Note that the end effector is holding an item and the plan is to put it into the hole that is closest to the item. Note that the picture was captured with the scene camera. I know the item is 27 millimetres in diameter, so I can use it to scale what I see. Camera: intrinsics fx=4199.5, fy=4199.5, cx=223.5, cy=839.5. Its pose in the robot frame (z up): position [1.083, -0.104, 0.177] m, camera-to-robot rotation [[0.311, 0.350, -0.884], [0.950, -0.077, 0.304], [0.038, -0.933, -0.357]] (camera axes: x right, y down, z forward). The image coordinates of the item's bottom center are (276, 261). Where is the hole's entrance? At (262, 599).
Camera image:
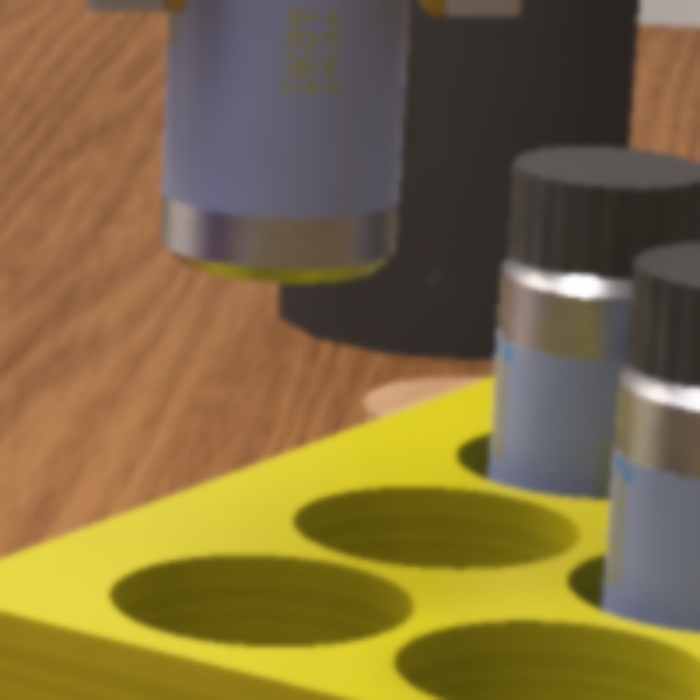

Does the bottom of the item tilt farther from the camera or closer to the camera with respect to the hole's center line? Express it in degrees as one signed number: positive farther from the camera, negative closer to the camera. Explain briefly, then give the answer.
Bottom at (276, 261)
20 mm back along its center line: (285, 86)
If it were straight, that would be at (284, 87)
The difference has a component of 0.6 px farther from the camera
At about 1.67 px/mm, that's 0.6 / 1.67 = 0.4 mm
Its upper end leans asin(0.4 / 20) = 1° that way, so its bottom points closer to the camera
=> -1

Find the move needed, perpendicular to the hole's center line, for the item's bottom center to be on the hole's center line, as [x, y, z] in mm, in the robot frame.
[0.1, -0.1, 0.0]

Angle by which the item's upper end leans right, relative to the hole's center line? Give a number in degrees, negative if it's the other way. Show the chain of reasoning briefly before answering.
Bottom at (276, 261)
20 mm back along its center line: (285, 86)
If it were straight, that would be at (284, 87)
The difference has a component of 0.6 px right
At about 8.85 px/mm, that's 0.6 / 8.85 = 0.1 mm
Its upper end leans asin(0.1 / 20) = 0° that way
=> 0

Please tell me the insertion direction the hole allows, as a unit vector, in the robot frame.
[0.00, 0.00, -1.00]

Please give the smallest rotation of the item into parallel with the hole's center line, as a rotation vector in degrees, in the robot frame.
[1, 1, 0]

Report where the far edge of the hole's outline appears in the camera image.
(263, 554)

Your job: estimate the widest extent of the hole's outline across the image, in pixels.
305 px

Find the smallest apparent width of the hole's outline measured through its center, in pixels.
92 px

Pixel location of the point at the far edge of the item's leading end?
(277, 240)

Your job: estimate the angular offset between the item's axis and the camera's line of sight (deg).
78 deg

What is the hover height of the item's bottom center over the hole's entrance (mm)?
40.6 mm

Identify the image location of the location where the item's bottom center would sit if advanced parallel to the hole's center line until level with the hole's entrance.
(262, 599)

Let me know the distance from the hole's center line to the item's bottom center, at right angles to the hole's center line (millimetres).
0.1 mm
